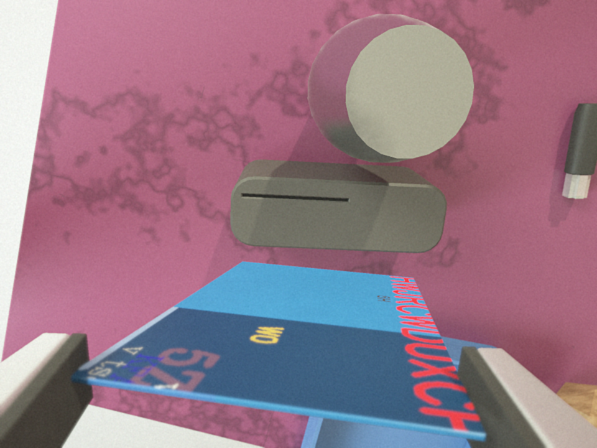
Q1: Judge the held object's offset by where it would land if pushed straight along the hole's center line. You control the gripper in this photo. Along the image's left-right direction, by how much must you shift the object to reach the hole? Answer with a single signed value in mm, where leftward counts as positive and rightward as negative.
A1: +8 mm
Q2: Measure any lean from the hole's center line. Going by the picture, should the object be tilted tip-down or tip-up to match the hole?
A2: tip-up
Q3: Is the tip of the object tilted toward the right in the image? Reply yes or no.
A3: yes
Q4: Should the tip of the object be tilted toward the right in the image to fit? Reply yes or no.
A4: no
